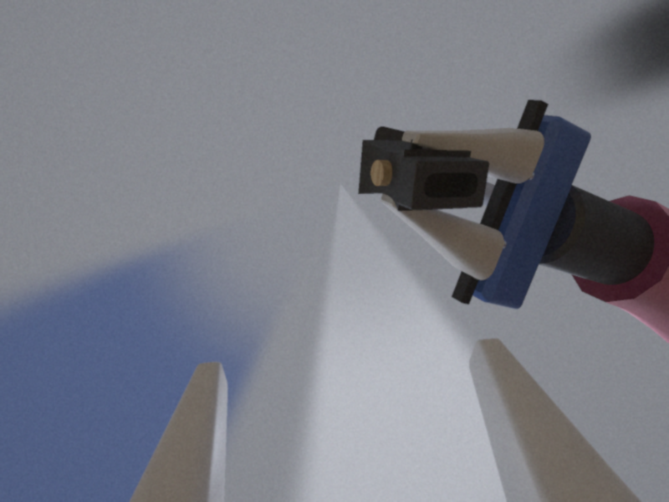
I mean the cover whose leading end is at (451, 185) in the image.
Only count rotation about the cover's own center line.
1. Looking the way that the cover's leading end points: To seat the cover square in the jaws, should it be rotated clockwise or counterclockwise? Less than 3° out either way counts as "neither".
counterclockwise
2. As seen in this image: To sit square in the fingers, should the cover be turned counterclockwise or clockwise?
clockwise
